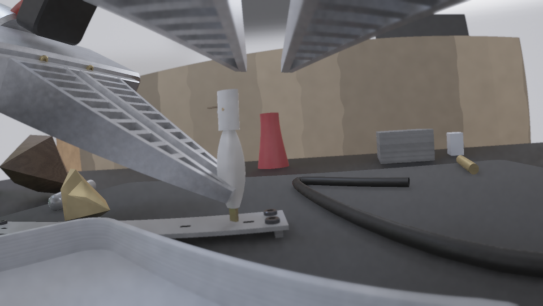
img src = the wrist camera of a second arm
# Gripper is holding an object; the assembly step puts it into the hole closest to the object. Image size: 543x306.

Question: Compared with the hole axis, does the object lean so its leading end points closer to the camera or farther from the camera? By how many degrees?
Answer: Farther, 2°
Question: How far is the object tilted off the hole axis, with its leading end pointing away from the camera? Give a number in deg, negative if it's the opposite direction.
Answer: 2
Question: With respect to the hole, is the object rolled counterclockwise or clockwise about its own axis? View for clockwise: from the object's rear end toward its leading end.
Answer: Clockwise
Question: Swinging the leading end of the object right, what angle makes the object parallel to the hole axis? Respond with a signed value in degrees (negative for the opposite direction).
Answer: 2
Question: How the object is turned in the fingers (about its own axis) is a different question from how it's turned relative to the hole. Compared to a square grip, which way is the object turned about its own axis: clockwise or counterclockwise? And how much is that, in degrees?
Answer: Hard to tell from this view: somewhere between 69° clockwise and 19° clockwise. A closer look or another angle would help.
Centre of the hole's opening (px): (248, 221)
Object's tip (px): (234, 221)
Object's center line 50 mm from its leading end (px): (227, 91)
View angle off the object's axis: 73°
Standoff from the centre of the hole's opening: 0.9 mm
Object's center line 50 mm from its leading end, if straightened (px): (222, 92)
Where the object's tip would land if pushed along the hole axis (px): (234, 223)
